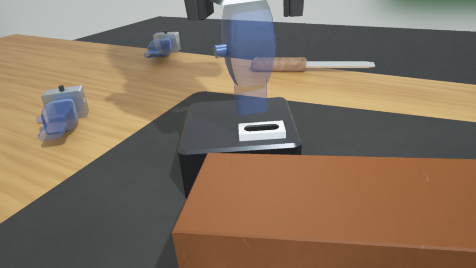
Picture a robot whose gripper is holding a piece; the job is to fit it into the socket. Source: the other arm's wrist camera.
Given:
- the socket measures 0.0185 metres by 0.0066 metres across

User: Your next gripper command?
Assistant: Turn the piece 17.6° clockwise, as seen from its upper end. Shift the piece 4.8 mm right and 2.8 mm away from the camera. Then slide it straight in.
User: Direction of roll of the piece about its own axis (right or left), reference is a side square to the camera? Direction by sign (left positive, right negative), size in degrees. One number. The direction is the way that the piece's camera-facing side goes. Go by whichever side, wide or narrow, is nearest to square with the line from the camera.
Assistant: -19.2
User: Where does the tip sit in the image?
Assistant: [252, 111]
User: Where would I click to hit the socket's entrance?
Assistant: [261, 127]
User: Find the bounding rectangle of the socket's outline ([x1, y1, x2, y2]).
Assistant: [245, 124, 277, 130]
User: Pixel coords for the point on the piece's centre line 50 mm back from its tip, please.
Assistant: [246, 16]
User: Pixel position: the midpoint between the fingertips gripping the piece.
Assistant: [246, 14]
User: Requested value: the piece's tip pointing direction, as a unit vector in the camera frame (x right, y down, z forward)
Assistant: [0.07, 0.88, 0.46]
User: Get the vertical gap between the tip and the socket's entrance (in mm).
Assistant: 11.2 mm
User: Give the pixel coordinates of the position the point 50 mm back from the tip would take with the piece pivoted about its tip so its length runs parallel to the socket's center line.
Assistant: [246, 16]
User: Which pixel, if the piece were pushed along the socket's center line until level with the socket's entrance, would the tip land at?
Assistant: [253, 130]
